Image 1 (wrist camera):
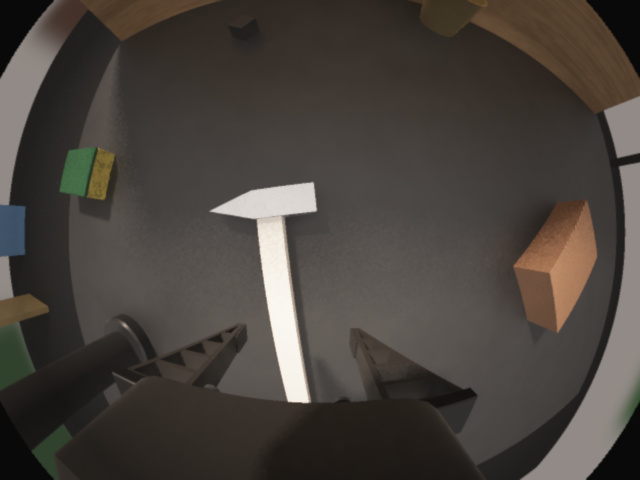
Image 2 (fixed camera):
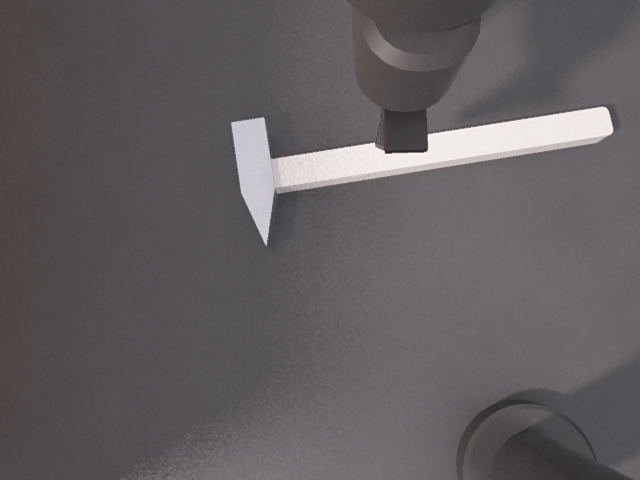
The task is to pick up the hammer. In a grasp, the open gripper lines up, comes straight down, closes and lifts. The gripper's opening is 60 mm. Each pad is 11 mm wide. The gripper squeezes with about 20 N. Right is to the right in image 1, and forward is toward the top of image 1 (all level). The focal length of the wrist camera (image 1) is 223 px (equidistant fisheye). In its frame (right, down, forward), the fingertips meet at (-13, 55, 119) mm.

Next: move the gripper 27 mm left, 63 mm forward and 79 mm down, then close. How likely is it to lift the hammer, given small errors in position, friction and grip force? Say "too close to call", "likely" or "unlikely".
likely

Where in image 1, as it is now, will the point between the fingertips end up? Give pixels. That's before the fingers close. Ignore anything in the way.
(274, 228)
